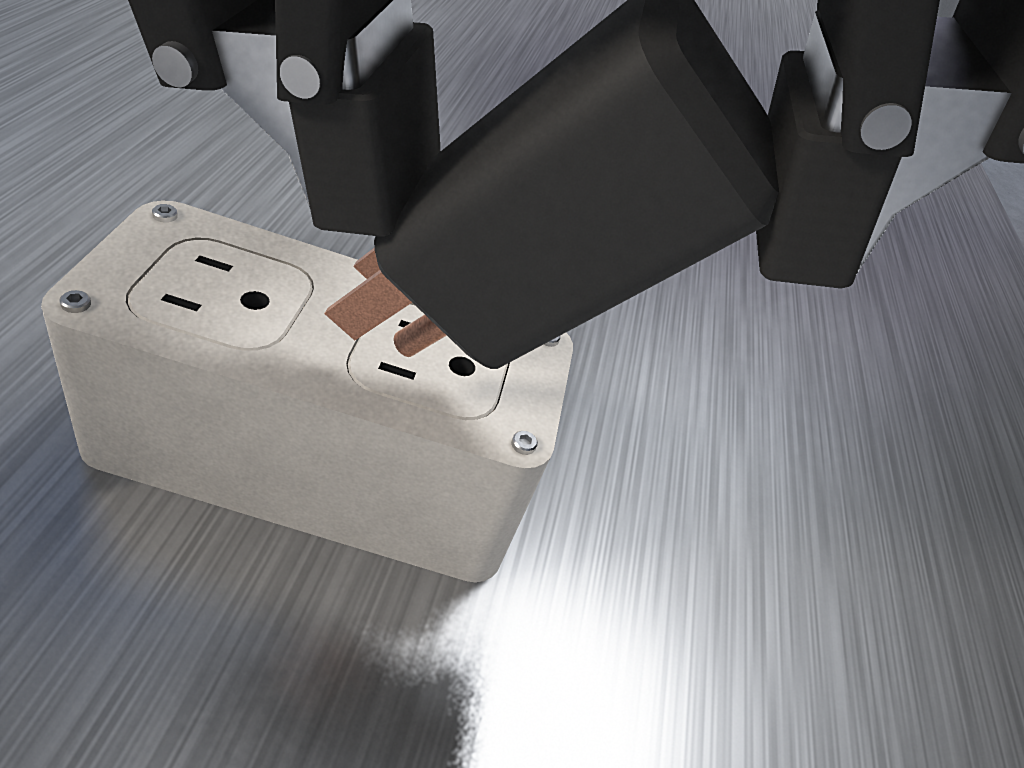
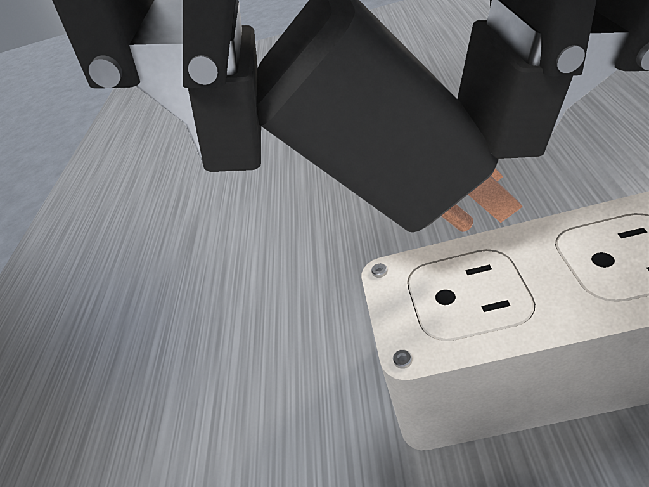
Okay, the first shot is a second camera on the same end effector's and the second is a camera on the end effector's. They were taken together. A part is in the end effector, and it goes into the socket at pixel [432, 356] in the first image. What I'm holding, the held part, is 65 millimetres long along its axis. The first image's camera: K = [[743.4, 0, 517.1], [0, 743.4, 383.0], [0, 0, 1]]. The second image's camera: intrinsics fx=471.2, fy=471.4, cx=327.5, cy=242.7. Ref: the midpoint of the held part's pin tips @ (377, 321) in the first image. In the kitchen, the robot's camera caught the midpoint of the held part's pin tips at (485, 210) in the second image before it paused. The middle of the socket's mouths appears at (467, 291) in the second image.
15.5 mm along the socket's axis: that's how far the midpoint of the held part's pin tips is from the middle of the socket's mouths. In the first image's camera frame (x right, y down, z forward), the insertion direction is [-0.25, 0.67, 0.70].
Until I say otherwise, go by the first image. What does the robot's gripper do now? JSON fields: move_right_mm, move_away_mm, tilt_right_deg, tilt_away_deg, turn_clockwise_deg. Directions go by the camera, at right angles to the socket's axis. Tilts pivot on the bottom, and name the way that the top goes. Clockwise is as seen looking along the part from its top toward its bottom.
{"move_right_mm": 10.7, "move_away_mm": 10.6, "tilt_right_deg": -33, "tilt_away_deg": 7, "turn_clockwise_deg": 0}
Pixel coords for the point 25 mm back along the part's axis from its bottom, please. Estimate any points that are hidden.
(485, 249)
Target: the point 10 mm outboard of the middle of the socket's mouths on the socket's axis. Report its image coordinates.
(442, 318)
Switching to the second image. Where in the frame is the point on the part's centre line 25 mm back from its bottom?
(423, 157)
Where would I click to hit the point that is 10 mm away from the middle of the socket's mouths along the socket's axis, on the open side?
(466, 266)
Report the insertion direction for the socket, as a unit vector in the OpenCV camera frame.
[0.23, 0.70, 0.67]
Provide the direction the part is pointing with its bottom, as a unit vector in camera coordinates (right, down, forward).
[0.74, 0.46, 0.50]
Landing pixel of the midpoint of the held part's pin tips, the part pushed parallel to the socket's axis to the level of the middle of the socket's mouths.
(485, 252)
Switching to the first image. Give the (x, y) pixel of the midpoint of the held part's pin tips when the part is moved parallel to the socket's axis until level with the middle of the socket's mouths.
(366, 385)
